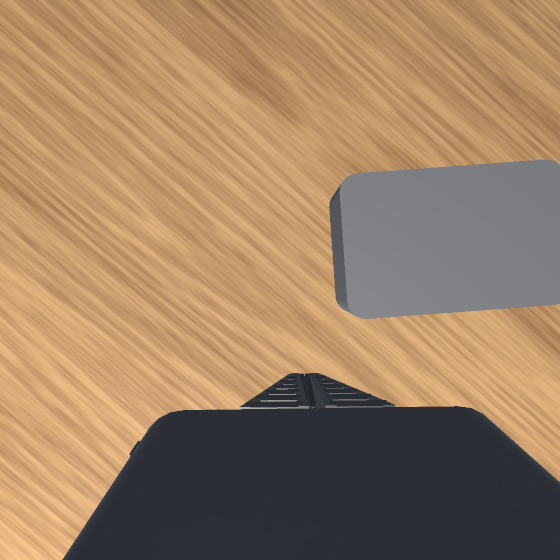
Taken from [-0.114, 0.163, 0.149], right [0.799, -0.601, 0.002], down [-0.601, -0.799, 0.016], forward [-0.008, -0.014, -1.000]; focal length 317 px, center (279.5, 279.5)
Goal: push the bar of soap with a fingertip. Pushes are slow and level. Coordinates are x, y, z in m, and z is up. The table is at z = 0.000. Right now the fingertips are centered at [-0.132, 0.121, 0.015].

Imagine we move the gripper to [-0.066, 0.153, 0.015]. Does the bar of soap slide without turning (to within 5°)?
No
